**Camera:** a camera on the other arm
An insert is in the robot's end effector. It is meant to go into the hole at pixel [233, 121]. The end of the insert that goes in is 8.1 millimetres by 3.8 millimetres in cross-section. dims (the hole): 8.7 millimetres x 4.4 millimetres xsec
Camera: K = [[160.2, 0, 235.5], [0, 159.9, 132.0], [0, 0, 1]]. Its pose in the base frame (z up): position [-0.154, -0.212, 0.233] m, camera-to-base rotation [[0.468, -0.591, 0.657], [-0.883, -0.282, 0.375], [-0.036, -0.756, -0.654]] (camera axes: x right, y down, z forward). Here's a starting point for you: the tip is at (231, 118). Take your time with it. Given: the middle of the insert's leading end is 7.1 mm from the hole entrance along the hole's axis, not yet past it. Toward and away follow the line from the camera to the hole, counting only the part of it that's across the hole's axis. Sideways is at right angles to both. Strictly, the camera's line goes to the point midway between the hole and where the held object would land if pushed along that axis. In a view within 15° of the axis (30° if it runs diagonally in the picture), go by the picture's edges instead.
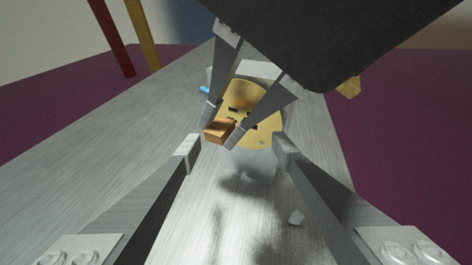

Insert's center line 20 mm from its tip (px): (221, 128)
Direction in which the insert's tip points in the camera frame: [0.47, -0.59, 0.66]
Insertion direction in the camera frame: [0.47, -0.59, 0.66]
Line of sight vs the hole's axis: 46°
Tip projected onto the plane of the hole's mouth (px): (234, 115)
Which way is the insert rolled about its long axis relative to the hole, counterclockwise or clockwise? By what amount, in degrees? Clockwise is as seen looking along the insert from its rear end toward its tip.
Unclear from this view: probably between 8° clockwise and 41° counterclockwise. A closer look or another angle would help.
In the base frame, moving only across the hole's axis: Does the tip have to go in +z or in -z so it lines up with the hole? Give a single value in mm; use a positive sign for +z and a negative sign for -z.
-8.5
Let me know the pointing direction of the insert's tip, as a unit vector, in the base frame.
[1.00, 0.00, 0.00]
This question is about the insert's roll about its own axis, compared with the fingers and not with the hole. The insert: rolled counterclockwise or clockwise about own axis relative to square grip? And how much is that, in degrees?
Can't tell exactly from this view: probably between 12° counterclockwise and 61° counterclockwise. A closer look or another angle would help.
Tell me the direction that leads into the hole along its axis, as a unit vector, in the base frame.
[1.00, 0.00, 0.00]
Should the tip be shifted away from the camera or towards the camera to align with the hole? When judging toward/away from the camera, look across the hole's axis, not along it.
Away
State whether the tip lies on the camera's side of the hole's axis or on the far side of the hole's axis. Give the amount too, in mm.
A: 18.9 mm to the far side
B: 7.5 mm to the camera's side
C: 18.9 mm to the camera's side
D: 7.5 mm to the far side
B
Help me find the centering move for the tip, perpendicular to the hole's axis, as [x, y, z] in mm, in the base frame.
[0.0, 1.0, -8.5]
